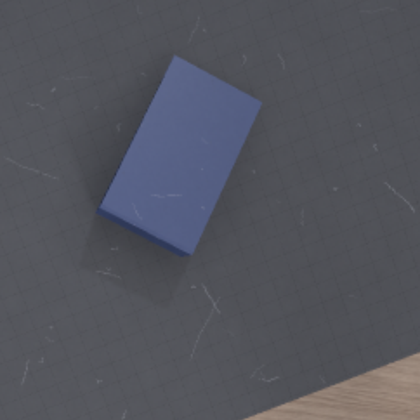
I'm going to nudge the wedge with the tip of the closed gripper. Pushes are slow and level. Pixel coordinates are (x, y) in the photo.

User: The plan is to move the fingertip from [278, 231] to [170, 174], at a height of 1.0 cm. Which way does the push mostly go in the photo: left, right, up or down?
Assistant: left

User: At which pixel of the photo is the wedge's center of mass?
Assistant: [170, 175]

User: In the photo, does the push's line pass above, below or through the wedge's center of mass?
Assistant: Through it

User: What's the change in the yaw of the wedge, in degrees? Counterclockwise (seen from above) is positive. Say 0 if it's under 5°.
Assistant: 0
